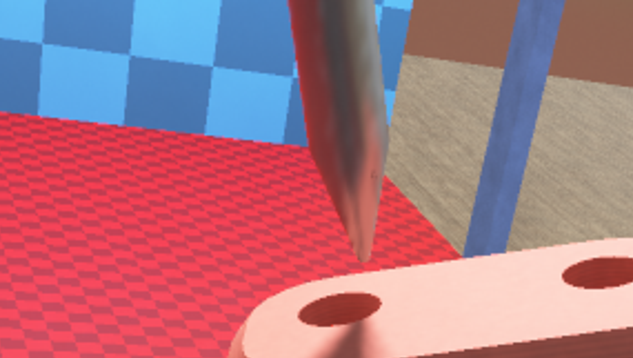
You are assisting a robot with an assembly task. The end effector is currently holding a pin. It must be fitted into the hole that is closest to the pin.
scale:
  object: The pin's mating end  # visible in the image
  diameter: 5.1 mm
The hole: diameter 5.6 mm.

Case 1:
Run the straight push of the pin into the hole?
Not yet. Tilt the pin's tail end 2 deg left, pivoting on its tip. Move the pin 2 mm left and 1 mm closer to the camera. Then guide it straight in.
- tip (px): (364, 260)
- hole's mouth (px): (339, 309)
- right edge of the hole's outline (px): (381, 301)
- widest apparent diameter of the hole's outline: 85 px
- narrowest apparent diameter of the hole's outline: 31 px
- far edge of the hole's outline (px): (337, 293)
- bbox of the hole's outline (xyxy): [298, 292, 381, 326]
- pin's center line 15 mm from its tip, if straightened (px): (323, 23)
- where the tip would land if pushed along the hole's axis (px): (370, 296)
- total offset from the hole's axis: 3 mm
